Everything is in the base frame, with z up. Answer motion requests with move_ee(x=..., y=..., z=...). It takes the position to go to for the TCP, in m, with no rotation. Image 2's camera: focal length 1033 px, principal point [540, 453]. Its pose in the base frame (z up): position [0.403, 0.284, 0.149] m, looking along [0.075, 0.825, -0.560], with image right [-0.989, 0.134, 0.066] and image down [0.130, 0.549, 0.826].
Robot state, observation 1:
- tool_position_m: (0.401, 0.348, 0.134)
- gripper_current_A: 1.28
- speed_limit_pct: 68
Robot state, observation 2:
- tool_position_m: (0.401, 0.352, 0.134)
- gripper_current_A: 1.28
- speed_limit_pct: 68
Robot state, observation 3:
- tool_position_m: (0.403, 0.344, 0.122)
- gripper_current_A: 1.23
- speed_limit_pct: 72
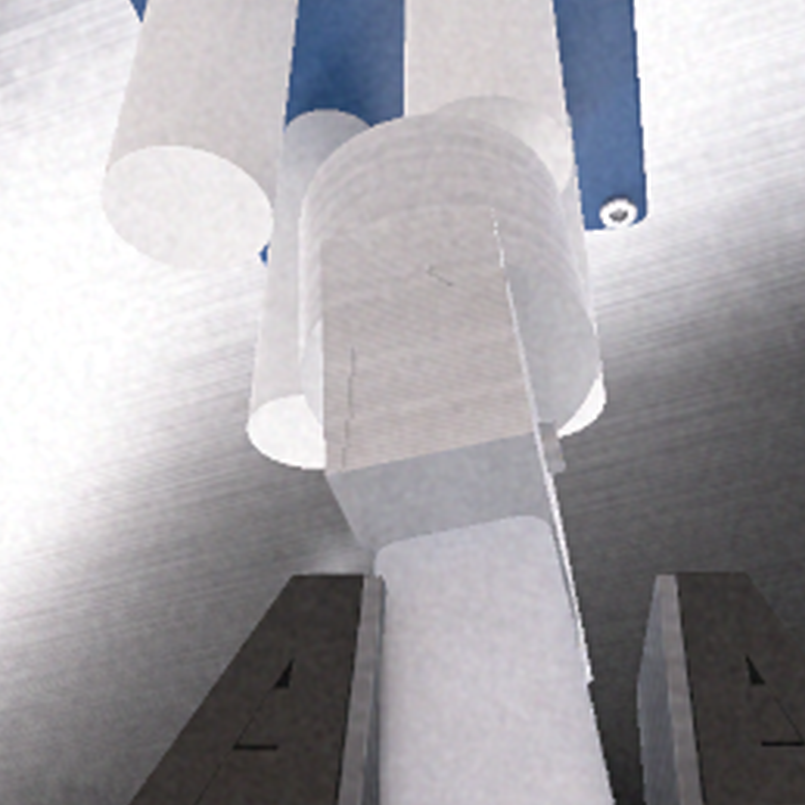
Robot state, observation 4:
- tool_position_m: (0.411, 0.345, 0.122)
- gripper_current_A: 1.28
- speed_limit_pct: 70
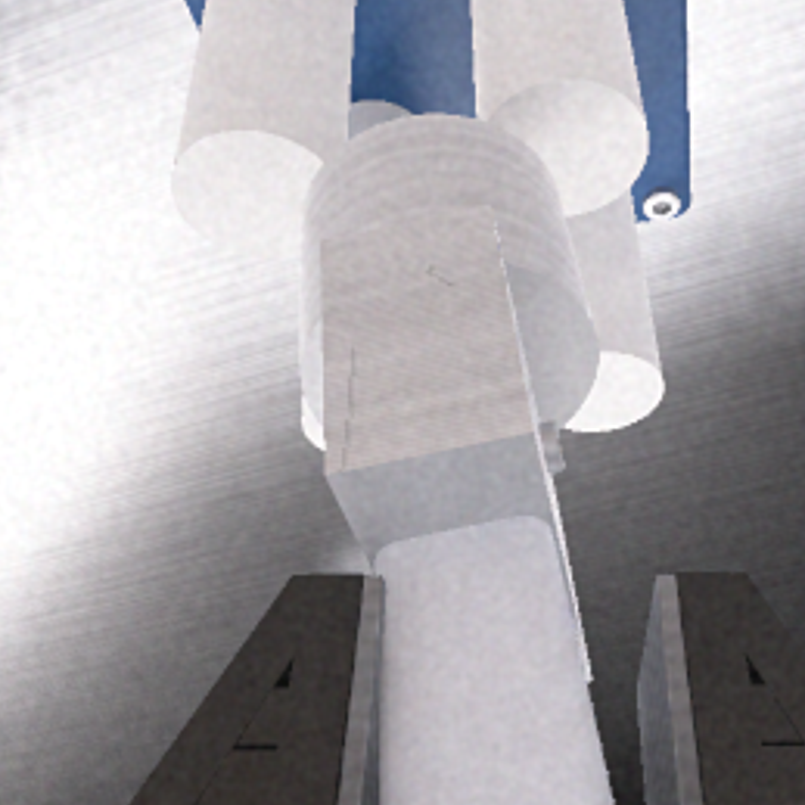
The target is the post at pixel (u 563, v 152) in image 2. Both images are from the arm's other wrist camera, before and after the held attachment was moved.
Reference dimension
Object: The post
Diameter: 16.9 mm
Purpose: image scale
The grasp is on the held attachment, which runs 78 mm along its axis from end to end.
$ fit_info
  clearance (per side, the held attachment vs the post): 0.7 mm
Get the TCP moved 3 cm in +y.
move_ee(x=0.411, y=0.375, z=0.122)
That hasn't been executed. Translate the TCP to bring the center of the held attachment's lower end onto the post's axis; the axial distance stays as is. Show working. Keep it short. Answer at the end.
Now at (0.411, 0.345, 0.122)
Move by (-0.013, 0.002, 0.000)
x: 0.411 - 0.013 = 0.398
y: 0.345 + 0.002 = 0.347
z: 0.122 + 0.000 = 0.122
So: move_ee(x=0.398, y=0.347, z=0.122)
